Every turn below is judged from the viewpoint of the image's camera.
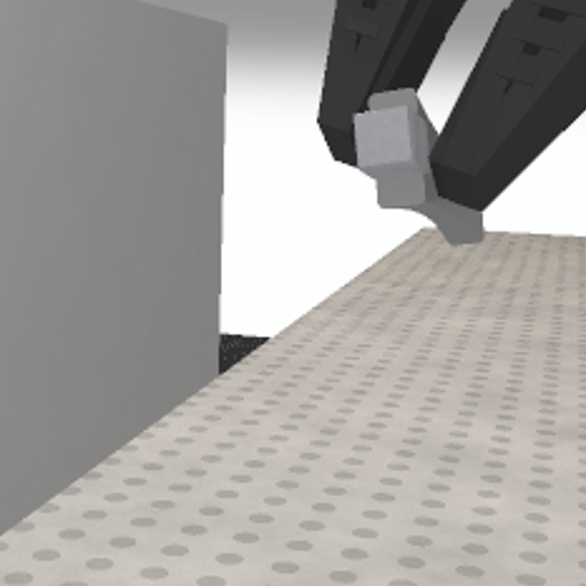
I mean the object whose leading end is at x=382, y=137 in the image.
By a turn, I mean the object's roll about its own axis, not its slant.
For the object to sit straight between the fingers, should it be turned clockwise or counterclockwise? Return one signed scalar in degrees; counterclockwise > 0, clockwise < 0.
-27
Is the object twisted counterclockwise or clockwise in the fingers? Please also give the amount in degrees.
27 degrees counterclockwise
